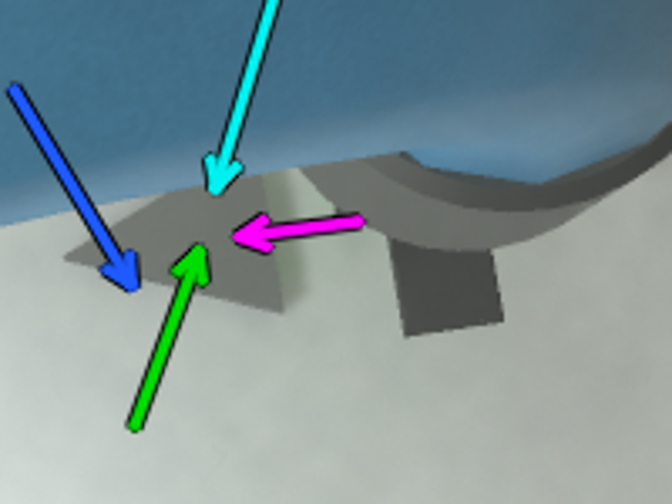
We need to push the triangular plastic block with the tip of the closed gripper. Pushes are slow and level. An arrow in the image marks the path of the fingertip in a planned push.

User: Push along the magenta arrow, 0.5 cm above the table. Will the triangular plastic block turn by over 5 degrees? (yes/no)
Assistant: no
